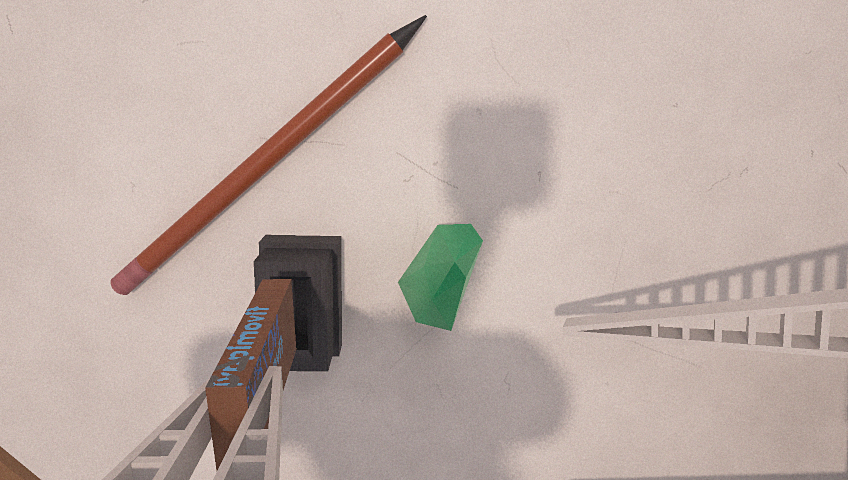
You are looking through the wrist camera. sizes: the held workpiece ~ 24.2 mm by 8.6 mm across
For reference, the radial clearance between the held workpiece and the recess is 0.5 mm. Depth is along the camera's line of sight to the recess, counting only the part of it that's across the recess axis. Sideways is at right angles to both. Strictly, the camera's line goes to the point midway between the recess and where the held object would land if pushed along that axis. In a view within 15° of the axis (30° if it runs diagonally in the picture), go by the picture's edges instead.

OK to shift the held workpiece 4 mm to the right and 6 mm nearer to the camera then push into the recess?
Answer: No. That move goes the wrong way. Tilt the held workpiece's rear end 2.9° to the left and 4.1° nearer to the camera, pivoting on its tip. Shift the held workpiece 4 mm to the right and 6 mm further from the camera. Then guide it straight in.

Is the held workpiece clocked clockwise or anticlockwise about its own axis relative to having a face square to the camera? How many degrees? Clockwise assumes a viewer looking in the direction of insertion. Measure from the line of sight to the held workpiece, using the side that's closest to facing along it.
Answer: 23.5° anticlockwise

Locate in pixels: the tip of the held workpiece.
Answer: (279, 315)

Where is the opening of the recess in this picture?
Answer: (291, 318)

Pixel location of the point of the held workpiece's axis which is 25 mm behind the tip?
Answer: (262, 358)

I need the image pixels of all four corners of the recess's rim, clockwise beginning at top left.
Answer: (276, 282), (305, 282), (307, 352), (278, 352)

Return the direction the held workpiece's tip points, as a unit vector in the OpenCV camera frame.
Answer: [-0.04, -0.35, 0.94]

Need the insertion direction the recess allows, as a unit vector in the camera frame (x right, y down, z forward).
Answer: [-0.03, -0.27, 0.96]

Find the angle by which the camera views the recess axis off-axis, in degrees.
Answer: 25.2

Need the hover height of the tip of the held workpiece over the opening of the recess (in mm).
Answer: 14

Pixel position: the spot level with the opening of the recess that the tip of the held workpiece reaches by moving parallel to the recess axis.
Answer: (288, 298)
